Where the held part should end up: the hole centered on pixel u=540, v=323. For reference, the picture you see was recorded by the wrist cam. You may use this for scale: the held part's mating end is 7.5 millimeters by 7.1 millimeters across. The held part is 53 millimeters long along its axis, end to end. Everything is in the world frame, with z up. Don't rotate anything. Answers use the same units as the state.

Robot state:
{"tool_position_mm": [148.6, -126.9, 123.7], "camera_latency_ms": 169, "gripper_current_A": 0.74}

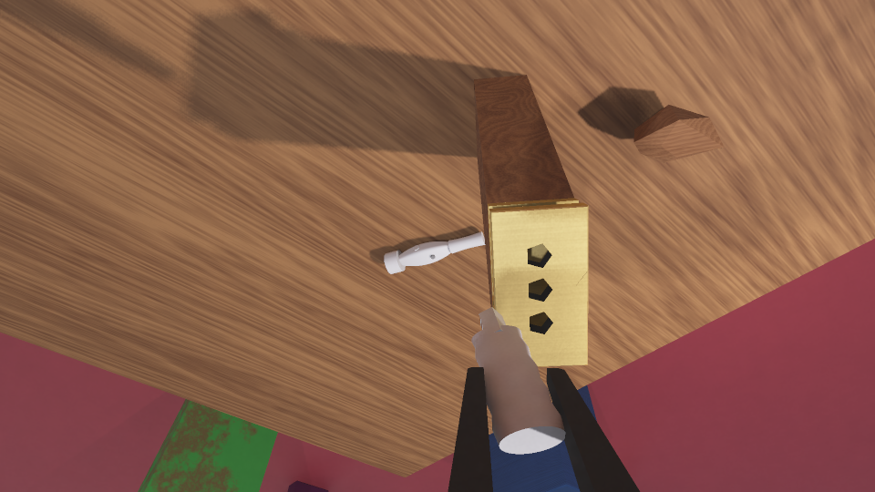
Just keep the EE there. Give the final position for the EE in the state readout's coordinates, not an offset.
[148.6, -126.9, 123.7]

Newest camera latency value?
169 ms
